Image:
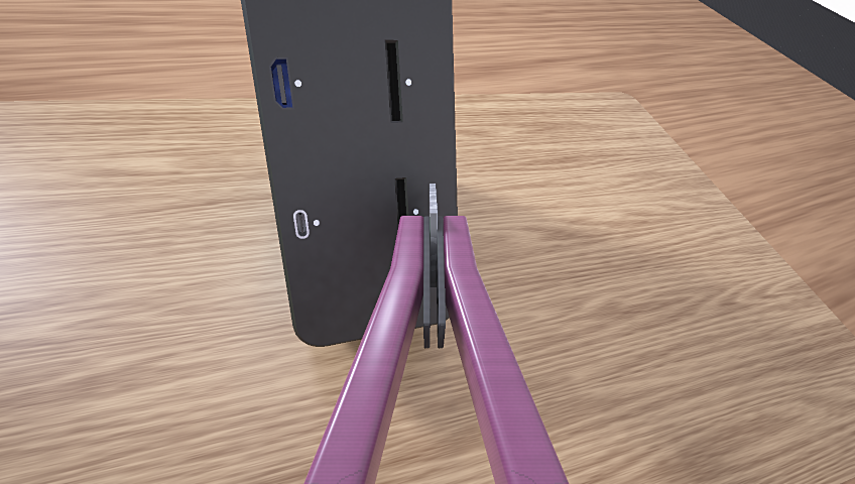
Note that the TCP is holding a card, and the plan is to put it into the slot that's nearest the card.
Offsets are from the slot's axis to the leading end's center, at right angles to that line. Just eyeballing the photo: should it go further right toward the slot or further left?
It should go further left.

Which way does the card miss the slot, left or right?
right

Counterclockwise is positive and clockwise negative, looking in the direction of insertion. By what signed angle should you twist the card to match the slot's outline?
+2°

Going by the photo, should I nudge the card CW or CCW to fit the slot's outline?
Nudge it 2° CCW.

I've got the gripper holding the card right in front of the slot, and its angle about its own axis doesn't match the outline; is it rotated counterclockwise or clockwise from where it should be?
It's rotated 2° clockwise from where it should be.

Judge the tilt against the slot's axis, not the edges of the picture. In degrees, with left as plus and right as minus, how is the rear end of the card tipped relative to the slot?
+18°

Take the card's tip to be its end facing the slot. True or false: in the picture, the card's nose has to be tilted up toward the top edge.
False

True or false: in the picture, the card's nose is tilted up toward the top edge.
True

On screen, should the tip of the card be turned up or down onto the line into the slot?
down
